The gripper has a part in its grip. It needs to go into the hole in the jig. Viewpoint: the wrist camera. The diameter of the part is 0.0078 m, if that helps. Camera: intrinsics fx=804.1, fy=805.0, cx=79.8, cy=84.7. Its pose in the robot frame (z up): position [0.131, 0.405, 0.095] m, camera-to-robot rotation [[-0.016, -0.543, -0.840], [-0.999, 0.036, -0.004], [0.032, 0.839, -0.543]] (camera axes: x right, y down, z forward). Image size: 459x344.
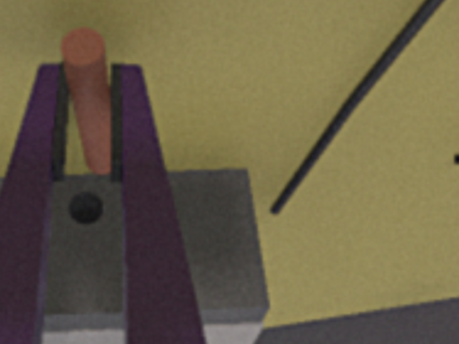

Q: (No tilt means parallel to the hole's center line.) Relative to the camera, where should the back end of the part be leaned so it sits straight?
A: Away from the camera
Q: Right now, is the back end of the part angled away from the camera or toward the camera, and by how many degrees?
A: Toward the camera, 4 degrees
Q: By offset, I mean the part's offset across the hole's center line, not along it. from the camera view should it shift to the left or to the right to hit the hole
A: to the left
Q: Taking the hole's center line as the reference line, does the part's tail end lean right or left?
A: left
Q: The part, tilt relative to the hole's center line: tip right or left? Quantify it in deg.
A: 4° right
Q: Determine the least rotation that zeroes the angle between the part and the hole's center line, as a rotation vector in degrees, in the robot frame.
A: [0, 3, -5]
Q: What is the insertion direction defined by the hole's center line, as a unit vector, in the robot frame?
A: [-1.00, 0.00, 0.00]
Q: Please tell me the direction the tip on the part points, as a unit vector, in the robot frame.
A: [-1.00, -0.08, -0.06]
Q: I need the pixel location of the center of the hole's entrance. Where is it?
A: (85,208)
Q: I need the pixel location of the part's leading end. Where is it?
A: (101,158)
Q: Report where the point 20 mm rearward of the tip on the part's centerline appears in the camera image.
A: (95,118)
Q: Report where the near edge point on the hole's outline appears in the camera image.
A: (85,224)
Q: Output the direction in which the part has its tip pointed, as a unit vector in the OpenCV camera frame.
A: [0.09, 0.49, 0.87]
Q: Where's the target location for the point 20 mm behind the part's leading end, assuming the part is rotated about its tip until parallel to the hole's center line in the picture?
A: (102,113)
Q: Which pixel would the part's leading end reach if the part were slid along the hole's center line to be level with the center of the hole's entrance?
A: (101,205)
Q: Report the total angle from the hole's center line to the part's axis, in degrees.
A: 6
